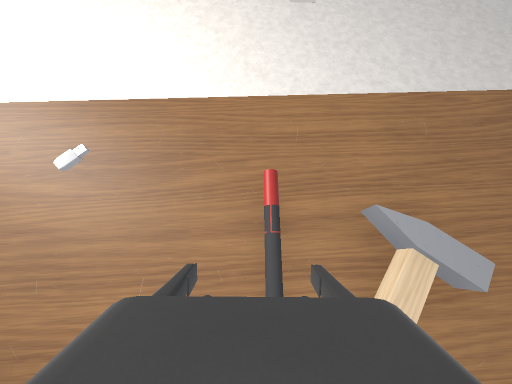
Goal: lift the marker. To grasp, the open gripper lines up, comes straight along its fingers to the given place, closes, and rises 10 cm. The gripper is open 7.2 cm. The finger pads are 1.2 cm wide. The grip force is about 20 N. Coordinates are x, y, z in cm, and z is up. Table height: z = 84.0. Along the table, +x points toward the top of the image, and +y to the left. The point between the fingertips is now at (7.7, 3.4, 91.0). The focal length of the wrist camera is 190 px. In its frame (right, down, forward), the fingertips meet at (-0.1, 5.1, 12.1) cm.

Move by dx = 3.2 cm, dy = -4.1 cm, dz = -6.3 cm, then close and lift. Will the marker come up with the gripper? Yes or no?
Yes

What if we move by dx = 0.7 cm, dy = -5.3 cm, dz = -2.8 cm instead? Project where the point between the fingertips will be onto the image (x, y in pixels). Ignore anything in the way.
(320, 260)

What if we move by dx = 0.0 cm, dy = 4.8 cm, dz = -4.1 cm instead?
(195, 269)

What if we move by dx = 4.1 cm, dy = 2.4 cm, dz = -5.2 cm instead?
(228, 223)

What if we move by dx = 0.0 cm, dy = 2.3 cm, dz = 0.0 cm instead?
(218, 272)

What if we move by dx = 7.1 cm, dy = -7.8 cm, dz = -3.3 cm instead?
(337, 187)

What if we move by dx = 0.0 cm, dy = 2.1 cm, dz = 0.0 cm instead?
(221, 272)

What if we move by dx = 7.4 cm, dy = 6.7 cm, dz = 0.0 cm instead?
(166, 166)
